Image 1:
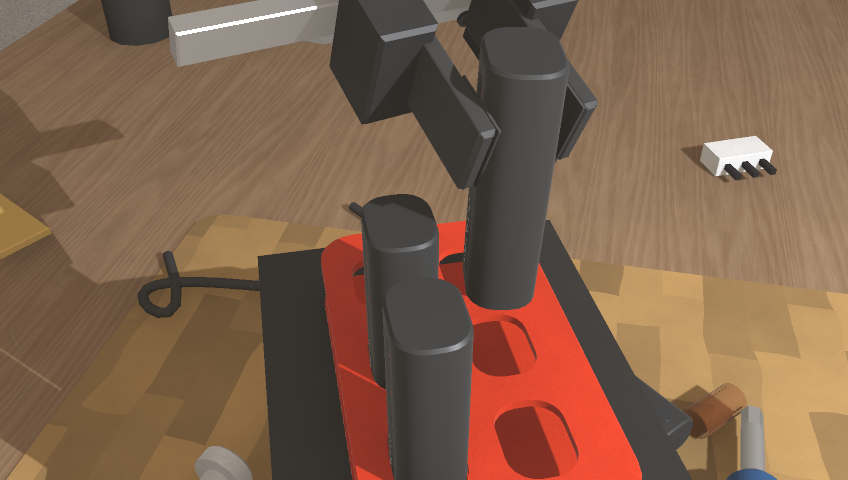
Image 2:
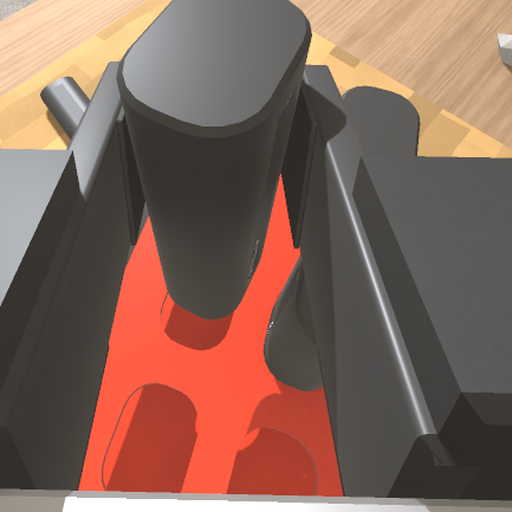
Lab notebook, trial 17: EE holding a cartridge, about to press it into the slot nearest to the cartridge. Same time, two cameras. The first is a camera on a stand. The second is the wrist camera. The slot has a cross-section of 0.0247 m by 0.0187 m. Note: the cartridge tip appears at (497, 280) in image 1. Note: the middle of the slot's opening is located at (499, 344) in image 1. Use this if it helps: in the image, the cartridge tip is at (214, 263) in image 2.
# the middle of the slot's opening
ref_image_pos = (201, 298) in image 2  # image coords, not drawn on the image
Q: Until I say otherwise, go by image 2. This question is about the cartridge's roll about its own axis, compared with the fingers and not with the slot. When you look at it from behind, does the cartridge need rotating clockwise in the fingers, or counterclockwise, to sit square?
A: counterclockwise
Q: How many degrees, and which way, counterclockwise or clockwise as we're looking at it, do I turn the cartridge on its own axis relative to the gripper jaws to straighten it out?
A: 26 degrees counterclockwise
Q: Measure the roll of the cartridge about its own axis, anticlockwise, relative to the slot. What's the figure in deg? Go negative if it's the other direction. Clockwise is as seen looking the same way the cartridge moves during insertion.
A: -9
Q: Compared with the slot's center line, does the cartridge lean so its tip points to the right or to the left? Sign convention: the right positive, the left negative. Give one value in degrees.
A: 1
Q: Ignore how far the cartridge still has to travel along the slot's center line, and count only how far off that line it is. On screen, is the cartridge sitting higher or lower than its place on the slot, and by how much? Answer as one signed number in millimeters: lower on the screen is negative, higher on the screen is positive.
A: +1.2 mm
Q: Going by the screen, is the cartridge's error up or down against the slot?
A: The error is up on the screen.
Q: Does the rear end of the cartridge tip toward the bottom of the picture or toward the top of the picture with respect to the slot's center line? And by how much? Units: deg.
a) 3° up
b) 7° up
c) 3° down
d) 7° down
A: a
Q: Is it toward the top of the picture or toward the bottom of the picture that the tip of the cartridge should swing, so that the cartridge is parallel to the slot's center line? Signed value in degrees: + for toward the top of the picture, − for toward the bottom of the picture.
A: 3
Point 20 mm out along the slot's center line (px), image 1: (503, 291)
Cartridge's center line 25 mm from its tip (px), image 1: (506, 205)
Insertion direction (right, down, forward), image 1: [0.01, 0.80, 0.60]
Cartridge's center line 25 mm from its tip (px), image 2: (215, 213)
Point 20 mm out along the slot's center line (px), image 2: (200, 276)
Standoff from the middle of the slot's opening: 26.2 mm
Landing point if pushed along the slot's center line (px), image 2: (213, 293)
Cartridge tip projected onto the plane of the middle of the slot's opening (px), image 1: (492, 350)
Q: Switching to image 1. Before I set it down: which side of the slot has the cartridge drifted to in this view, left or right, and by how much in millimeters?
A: Left, 1.8 millimeters
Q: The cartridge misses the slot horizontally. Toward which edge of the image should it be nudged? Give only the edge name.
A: right
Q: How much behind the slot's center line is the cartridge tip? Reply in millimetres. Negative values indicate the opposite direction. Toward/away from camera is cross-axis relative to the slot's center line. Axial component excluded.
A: -2.9
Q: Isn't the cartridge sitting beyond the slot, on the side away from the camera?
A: No
